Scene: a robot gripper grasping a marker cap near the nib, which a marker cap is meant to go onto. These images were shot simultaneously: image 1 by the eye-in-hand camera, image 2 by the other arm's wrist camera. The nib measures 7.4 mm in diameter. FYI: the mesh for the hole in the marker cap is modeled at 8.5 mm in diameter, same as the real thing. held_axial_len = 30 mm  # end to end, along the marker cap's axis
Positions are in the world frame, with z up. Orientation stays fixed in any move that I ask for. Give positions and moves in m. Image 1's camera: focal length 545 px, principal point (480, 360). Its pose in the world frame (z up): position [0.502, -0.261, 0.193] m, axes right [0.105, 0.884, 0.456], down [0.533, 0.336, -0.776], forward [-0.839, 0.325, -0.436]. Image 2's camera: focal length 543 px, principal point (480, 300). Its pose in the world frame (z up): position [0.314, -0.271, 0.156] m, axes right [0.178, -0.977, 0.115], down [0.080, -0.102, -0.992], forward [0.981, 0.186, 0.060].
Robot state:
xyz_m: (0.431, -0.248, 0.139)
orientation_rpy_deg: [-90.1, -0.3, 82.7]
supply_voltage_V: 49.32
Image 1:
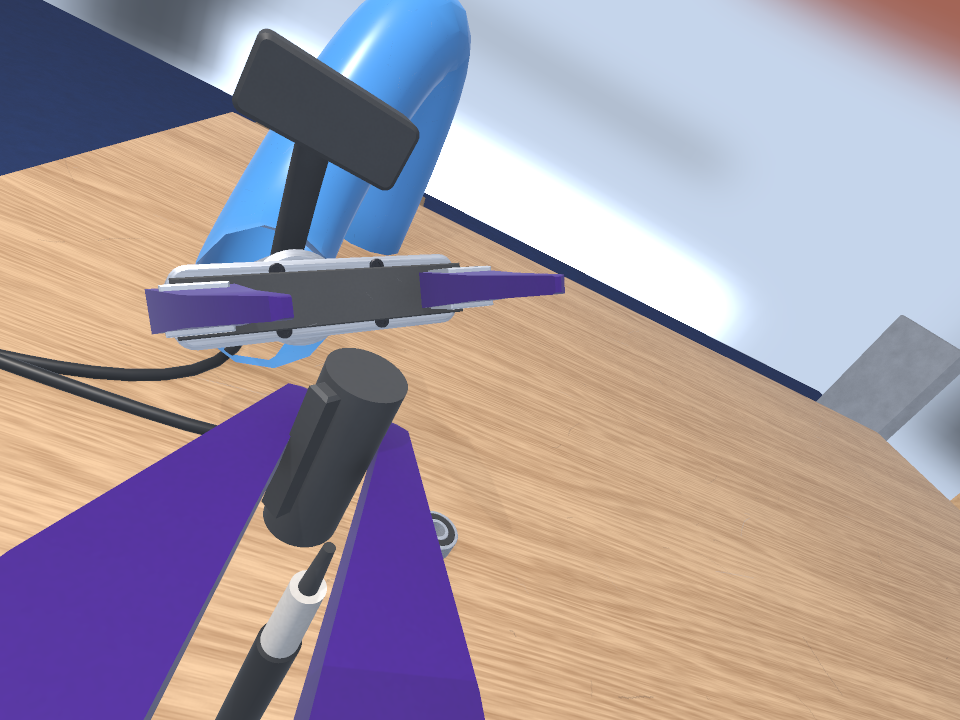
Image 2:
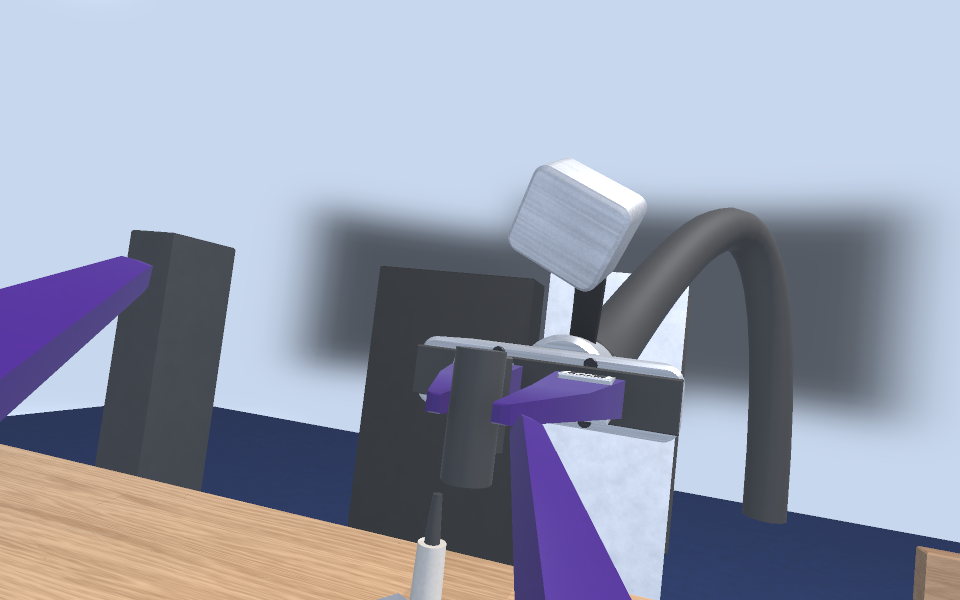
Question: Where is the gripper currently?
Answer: (0.431, -0.248, 0.139)
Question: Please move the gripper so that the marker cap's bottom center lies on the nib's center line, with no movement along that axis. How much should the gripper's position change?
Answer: (0.001, 0.006, 0.000)
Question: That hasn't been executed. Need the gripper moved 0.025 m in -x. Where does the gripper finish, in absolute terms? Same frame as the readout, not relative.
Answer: (0.406, -0.248, 0.139)
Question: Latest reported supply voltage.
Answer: 49.32 V
